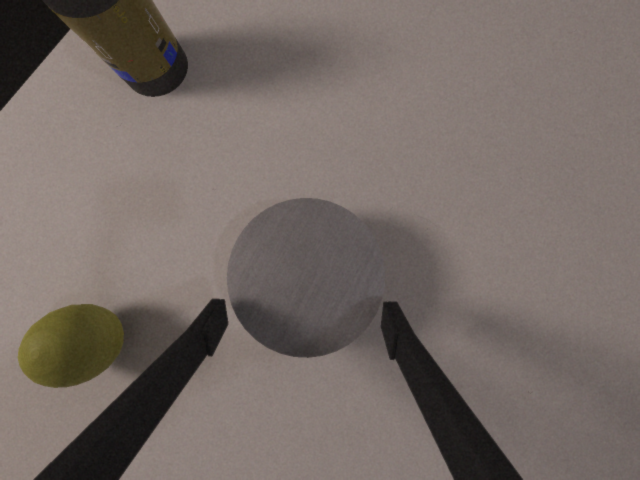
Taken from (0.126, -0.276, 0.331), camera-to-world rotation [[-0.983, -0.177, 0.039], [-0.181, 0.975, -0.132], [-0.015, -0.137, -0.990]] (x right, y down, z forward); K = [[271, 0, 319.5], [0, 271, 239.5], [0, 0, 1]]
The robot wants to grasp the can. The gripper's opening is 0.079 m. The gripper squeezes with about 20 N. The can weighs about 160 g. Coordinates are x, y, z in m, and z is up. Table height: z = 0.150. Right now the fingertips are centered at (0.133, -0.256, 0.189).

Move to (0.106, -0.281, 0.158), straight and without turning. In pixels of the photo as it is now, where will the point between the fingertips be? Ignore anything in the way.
(357, 275)

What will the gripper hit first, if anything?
The can
